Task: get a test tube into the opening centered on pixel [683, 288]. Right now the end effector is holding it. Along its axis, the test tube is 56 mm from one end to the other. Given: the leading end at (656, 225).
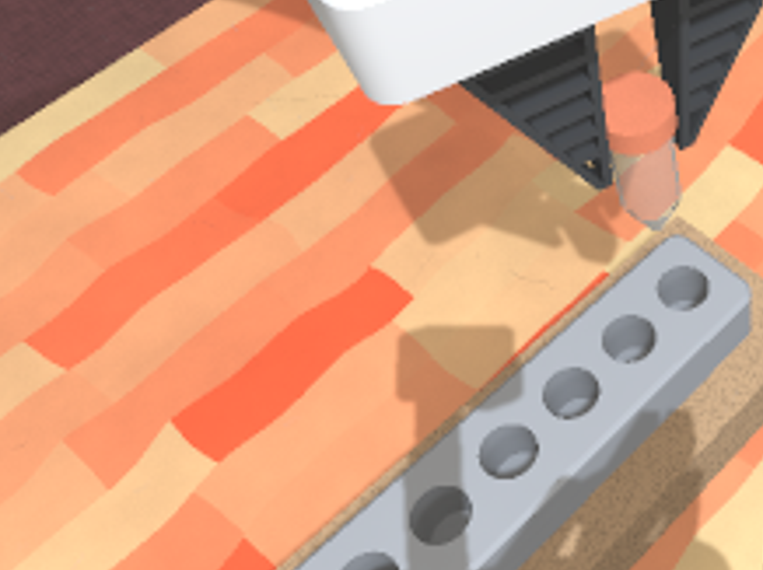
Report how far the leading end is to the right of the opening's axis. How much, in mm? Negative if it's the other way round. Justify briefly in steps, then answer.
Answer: Leading end at (656, 225), opening at (683, 288)
Gap along the axis ≈ 54.9 mm
Pushed straight in, it lands at (667, 314)
Its miss has a component of 18.0 px left
Scale that way ≈ 2.85 px/mm
Offset = 18.0 / 2.85 = 6.3 mm
Final answer: -6.3
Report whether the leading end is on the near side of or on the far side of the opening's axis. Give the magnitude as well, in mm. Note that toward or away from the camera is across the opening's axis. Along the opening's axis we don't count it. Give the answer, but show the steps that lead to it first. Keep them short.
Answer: Leading end at (656, 225), opening at (683, 288)
Gap along the axis ≈ 54.9 mm
Pushed straight in, it lands at (667, 314)
Its miss has a component of 24.8 px to the near side
Scale that way ≈ 2.44 px/mm
Offset = 24.8 / 2.44 = 10.2 mm
Final answer: Near side, 10.2 mm
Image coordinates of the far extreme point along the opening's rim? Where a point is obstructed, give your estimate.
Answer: (680, 266)
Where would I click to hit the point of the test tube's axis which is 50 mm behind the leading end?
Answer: (635, 117)
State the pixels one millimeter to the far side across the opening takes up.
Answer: 2.4
